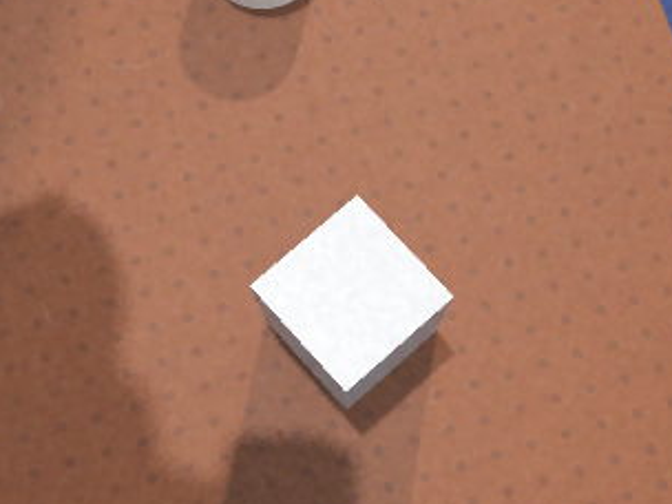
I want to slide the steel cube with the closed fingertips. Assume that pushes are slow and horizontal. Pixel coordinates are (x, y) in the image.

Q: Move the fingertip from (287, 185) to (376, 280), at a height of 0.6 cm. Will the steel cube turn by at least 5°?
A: Yes
